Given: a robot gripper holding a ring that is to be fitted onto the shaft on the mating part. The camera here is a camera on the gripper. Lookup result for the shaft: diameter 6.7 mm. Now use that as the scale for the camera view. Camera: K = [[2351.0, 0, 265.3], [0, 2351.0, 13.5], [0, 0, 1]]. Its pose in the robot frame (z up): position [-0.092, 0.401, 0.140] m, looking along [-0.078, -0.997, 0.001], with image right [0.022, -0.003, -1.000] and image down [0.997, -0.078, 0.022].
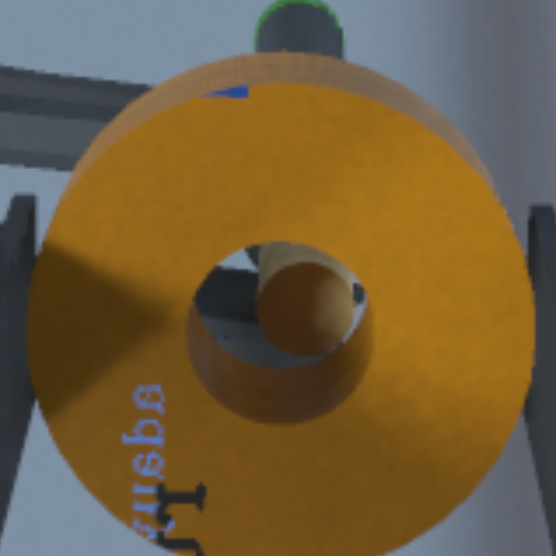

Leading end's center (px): (280, 283)
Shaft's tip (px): (305, 309)
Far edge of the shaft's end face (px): (306, 357)
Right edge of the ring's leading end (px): (516, 282)
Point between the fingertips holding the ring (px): (280, 297)
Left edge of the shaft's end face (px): (257, 310)
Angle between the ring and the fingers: 7 degrees
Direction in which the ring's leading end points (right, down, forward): [0.01, -0.15, 0.99]
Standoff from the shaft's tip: 0.2 mm
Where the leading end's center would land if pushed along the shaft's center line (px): (280, 282)
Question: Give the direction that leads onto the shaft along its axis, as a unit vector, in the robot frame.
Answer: [-0.22, -0.97, -0.01]
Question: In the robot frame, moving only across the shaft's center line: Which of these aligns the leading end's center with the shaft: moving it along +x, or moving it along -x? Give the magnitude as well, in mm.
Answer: +x, 1.9 mm
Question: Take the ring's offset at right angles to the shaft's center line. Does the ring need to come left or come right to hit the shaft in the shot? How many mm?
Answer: Right, 1.7 mm
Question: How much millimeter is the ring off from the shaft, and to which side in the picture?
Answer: 1.7 mm to the left
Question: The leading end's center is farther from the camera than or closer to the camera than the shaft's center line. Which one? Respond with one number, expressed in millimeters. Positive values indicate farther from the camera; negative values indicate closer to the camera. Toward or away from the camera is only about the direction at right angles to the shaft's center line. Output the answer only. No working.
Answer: -1.9
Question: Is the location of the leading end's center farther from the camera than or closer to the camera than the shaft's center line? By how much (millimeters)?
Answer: Closer, 1.9 mm
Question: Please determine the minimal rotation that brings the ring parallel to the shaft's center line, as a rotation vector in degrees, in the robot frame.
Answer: [0, 0, 0]
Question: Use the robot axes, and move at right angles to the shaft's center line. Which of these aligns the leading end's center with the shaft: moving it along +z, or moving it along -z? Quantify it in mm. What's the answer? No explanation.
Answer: -z, 1.7 mm
